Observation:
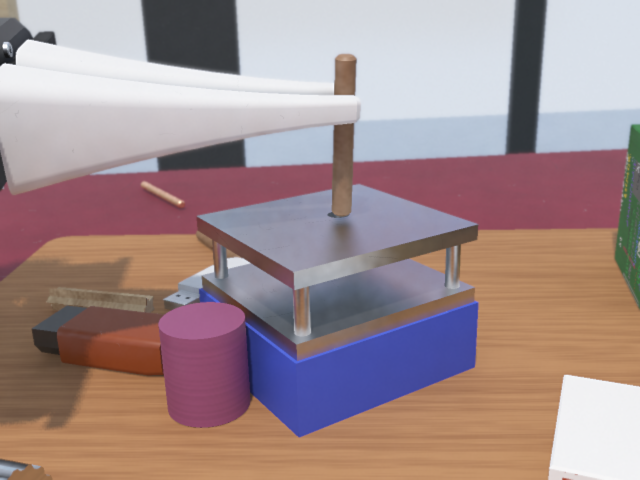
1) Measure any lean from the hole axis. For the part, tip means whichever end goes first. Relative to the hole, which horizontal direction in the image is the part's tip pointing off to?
Left
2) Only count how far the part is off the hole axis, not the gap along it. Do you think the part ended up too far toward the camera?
Yes
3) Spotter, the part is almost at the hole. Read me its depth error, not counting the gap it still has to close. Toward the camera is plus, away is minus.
+3 mm
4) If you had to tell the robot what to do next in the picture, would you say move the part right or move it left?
I'd say move it left.
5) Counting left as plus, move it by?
1 mm
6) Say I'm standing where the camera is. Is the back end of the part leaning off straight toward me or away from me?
Toward
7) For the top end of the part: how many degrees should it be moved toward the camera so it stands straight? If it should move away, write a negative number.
-9°
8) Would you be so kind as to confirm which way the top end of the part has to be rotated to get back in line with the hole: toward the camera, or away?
Away
